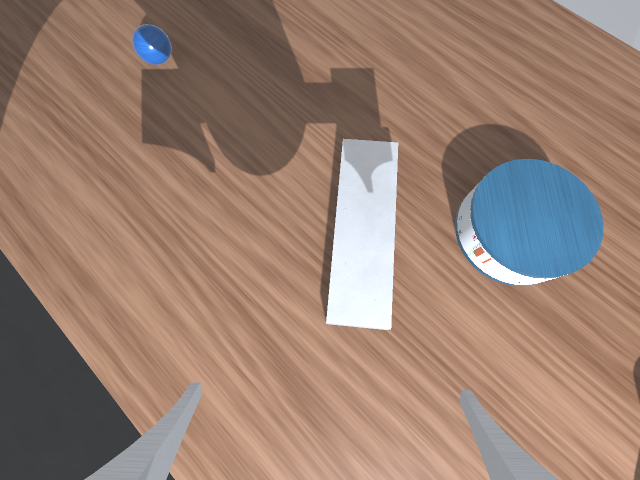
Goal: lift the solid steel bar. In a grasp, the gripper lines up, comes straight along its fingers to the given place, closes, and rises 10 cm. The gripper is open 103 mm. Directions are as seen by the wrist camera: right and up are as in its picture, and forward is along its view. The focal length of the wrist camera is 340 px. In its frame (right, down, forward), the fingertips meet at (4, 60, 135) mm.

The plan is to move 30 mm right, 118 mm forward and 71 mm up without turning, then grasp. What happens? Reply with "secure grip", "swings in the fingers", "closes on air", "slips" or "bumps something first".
secure grip

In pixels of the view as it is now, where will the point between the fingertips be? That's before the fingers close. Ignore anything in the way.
(365, 225)

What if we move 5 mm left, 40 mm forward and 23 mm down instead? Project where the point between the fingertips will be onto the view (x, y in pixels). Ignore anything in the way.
(316, 402)

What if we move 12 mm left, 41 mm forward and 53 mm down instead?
(303, 456)
